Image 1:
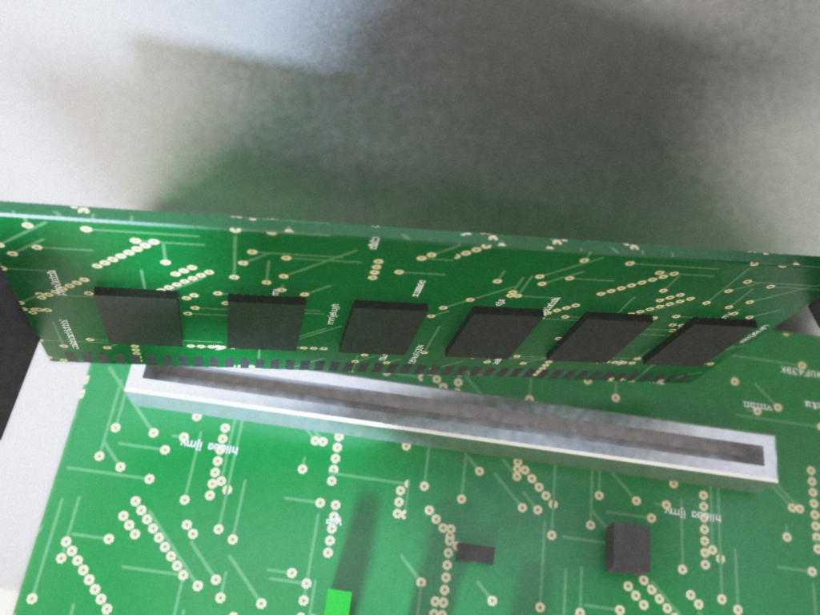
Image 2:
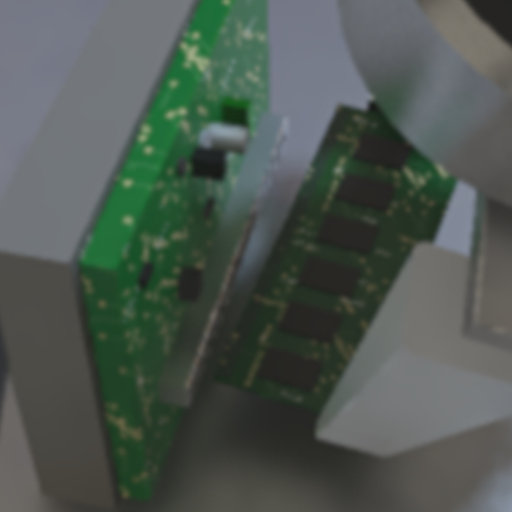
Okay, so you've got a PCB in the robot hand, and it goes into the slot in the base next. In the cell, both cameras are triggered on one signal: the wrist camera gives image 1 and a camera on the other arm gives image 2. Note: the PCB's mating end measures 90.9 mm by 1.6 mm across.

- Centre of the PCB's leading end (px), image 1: (392, 368)
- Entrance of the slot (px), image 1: (455, 412)
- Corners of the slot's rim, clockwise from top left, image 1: (153, 359), (757, 445), (758, 465), (147, 379)
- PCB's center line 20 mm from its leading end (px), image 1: (422, 311)
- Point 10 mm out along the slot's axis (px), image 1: (464, 389)
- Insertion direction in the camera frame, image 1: [-0.07, 0.43, 0.90]
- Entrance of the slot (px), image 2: (242, 250)
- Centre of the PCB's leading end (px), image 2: (279, 234)
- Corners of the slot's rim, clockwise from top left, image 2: (285, 128), (285, 137), (192, 392), (191, 384)
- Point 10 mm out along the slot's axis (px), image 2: (280, 256)
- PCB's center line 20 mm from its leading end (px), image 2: (352, 253)
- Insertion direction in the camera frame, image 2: [-0.97, -0.18, 0.16]
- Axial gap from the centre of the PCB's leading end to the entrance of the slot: 7 mm
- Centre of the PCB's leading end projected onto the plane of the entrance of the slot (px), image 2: (252, 229)
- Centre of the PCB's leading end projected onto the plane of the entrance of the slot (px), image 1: (390, 385)
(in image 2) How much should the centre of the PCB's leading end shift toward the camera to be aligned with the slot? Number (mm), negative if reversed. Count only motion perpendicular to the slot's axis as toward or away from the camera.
9
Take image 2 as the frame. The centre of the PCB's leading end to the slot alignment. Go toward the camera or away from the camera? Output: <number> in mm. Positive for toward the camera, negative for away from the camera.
9
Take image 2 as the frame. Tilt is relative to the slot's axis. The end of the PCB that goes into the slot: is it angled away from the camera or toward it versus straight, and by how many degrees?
Away from the camera, 5°
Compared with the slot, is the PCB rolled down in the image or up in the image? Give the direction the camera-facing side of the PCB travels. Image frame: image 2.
Down
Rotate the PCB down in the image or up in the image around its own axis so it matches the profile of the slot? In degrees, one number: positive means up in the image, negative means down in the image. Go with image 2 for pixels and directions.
9
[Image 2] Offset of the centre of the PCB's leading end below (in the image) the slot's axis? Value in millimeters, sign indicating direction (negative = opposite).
-6
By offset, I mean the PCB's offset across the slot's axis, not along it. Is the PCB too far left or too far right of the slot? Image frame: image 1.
left
